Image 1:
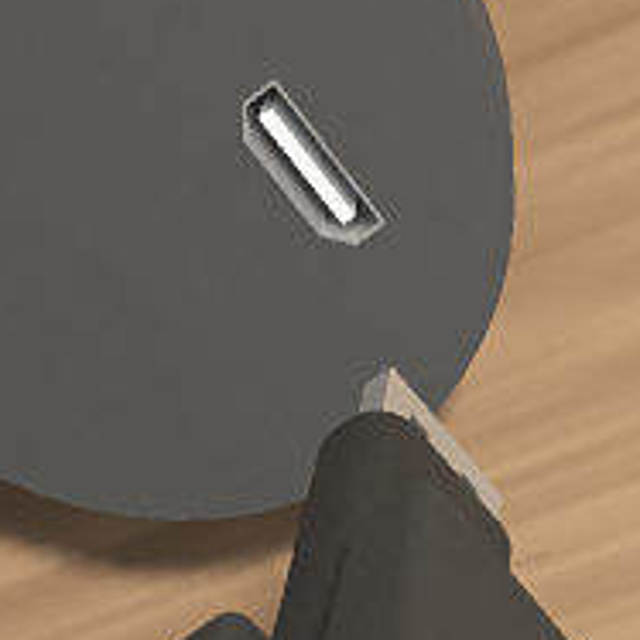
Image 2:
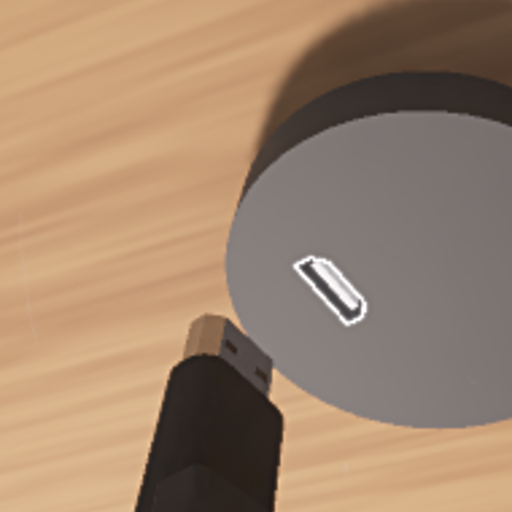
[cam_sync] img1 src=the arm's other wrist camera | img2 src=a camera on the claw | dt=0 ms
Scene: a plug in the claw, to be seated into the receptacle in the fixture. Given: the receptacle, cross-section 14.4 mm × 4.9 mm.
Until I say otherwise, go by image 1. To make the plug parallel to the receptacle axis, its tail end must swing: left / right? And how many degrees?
Right, 3 deg

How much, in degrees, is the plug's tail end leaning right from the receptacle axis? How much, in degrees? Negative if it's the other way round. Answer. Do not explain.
-3

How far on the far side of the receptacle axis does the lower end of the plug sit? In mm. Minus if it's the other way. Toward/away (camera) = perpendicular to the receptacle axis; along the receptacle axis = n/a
+11

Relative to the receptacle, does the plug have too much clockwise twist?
No.

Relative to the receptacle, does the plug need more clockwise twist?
Yes.
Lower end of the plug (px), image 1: (426,445)
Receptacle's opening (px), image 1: (307,171)
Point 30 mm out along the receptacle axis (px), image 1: (276,322)
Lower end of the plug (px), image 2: (237,344)
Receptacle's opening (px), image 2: (334,288)
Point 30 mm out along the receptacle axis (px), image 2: (311,439)
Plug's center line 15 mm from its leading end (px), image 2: (221,435)
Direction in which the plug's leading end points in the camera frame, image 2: [0.03, -0.46, 0.89]
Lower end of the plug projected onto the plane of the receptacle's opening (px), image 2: (268,225)
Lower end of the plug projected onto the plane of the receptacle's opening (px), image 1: (432,307)
